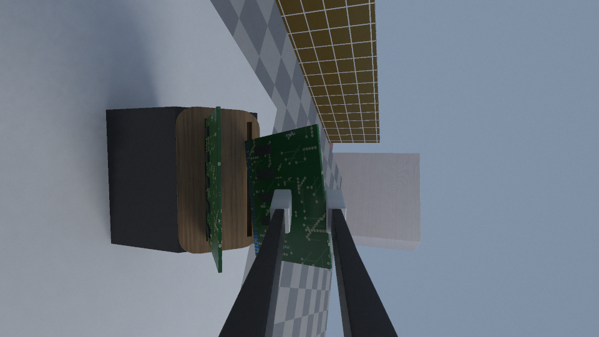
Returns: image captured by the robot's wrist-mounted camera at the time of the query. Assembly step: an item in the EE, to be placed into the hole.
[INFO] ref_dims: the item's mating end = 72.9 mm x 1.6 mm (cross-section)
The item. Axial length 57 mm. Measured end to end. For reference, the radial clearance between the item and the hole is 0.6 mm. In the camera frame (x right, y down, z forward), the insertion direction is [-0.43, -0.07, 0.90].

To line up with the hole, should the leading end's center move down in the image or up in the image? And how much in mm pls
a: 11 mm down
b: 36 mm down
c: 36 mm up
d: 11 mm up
d
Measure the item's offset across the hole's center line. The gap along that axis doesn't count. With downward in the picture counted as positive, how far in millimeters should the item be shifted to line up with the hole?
-11 mm
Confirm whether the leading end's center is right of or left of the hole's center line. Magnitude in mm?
0 mm
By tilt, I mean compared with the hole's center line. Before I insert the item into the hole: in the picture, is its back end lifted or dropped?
Lifted
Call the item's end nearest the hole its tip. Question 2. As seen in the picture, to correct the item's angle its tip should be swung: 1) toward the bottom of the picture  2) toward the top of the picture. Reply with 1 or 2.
2
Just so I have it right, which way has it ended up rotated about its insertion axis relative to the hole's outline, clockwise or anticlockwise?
Anticlockwise
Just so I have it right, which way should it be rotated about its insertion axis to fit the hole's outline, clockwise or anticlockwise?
Clockwise
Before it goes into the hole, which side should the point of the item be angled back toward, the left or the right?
It should be angled back toward the right.
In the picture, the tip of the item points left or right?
left
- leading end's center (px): [250, 198]
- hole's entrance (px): [249, 179]
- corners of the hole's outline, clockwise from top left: [246, 122], [251, 122], [251, 235], [247, 236]
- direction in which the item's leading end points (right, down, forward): [-0.78, 0.07, 0.63]
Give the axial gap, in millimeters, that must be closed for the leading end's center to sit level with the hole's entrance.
Hard to tell from nearly end-on: roughly 0 to 8 mm. A look from the side would help.
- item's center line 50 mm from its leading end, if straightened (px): [275, 214]
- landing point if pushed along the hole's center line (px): [249, 197]
